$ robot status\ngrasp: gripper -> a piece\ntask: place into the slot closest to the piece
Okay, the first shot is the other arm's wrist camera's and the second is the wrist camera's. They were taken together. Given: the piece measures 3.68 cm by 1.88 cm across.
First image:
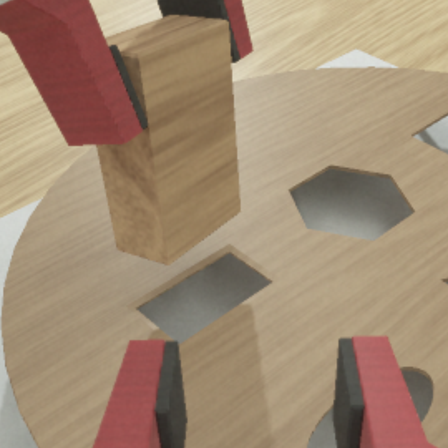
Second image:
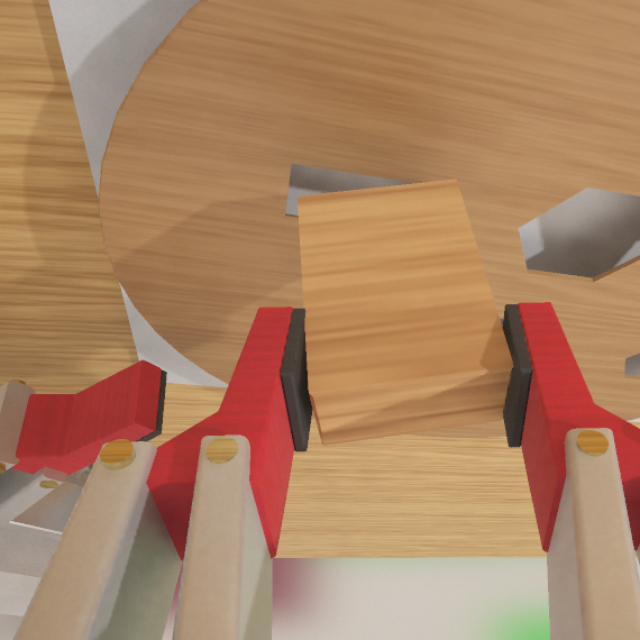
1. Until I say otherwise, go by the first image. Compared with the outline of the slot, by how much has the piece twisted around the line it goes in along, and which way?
Anticlockwise, 14°.

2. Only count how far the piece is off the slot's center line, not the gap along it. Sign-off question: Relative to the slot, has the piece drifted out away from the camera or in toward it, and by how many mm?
Out away from the camera, 11.9 mm

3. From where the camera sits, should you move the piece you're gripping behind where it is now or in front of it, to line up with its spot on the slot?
In front

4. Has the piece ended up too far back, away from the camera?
Yes

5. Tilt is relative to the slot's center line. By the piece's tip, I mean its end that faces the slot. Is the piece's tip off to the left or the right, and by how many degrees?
The right, 2°

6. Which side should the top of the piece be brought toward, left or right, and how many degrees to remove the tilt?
Right, 2°

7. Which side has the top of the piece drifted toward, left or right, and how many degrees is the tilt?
Left, 2°

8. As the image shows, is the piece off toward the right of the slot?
No

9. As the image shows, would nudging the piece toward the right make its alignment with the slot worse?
No

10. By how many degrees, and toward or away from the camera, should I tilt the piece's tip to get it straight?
11 degrees, away from the camera.

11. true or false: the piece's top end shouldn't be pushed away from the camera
true
